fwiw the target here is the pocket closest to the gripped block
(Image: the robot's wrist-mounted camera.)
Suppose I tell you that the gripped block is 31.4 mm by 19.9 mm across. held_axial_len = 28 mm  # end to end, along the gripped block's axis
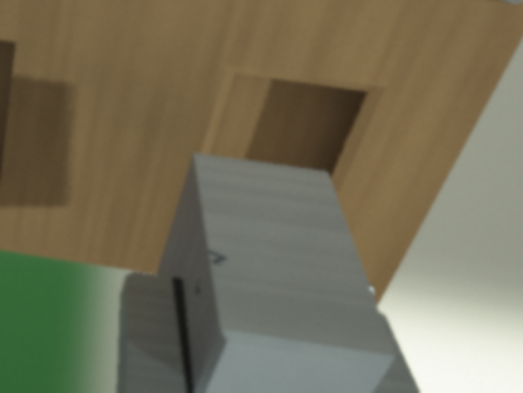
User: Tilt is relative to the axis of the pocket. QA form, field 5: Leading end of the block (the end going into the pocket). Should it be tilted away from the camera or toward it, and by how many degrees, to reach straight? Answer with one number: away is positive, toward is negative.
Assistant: 2.7°

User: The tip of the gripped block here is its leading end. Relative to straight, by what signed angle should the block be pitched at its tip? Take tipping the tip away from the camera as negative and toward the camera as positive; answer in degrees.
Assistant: -2.7°

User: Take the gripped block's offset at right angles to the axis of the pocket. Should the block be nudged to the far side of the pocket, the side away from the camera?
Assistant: Yes

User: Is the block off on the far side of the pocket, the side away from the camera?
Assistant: No

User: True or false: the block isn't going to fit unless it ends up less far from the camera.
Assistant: False

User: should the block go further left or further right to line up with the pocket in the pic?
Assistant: further right

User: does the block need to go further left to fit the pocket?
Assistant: no
